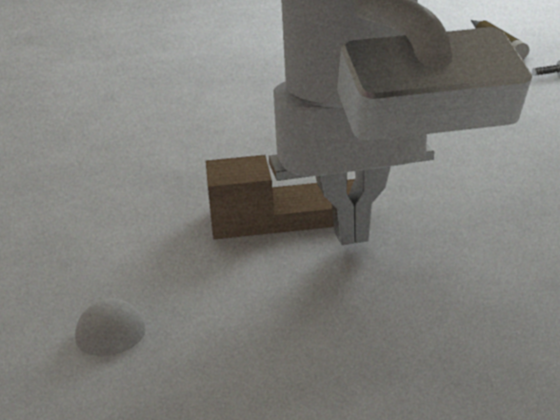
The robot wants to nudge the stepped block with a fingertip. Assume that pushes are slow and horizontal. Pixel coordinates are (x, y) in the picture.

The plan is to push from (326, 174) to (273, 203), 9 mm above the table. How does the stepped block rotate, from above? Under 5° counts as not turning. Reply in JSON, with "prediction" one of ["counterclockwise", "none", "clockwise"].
{"prediction": "clockwise"}
